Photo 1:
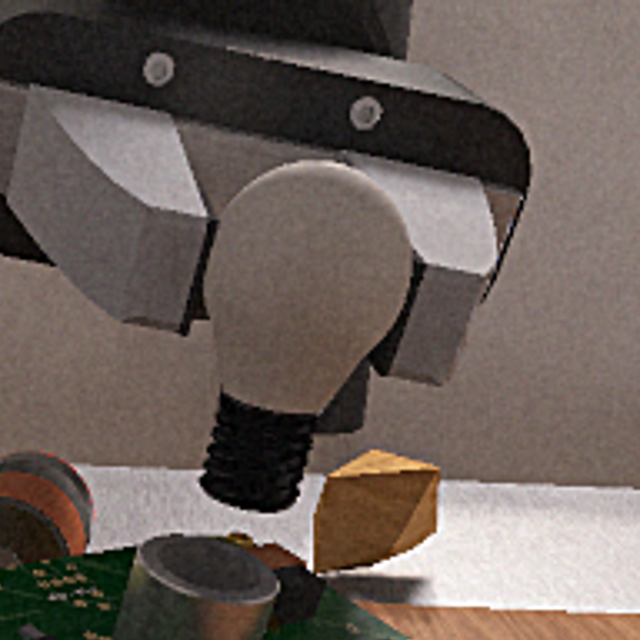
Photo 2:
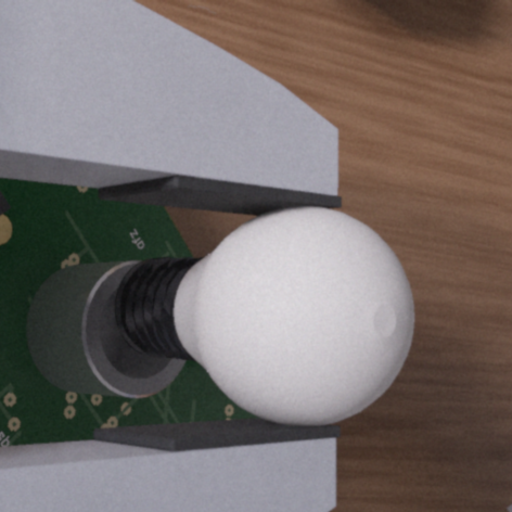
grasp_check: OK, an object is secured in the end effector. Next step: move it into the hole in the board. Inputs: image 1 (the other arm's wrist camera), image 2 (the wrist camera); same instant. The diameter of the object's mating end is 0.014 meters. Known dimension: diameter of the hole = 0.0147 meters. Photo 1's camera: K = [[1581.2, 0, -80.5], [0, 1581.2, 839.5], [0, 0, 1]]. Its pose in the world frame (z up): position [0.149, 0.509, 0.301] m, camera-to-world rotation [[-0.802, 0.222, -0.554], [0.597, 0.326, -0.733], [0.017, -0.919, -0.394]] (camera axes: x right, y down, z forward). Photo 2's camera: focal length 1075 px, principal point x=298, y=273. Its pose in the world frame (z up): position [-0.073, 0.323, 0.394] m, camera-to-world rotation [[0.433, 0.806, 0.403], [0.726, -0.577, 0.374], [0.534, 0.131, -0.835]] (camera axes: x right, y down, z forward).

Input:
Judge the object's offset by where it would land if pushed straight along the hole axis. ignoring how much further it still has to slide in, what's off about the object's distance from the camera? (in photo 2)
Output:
it's too close
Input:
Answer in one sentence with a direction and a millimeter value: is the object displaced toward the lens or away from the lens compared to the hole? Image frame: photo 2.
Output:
It is displaced 4.9 mm toward the lens.
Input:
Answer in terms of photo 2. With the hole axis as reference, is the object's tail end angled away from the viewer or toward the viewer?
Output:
toward
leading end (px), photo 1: x=246, y=494
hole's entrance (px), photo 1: x=208, y=566
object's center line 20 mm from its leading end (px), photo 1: x=284, y=349
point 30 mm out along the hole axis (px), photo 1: x=275, y=355
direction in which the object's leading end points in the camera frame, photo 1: [-0.13, 0.82, 0.55]
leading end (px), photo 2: x=154, y=306
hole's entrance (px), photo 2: x=141, y=328
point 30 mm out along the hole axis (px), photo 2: x=284, y=330
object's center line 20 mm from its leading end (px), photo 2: x=248, y=312
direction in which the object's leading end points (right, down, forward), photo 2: [-0.69, -0.01, 0.73]
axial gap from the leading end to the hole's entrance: 9.3 mm
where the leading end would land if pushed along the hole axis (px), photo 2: x=114, y=307
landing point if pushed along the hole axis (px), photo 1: x=227, y=555
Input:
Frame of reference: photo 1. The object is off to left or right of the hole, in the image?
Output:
Right
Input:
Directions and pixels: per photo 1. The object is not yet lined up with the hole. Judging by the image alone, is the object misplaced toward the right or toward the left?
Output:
Toward the right
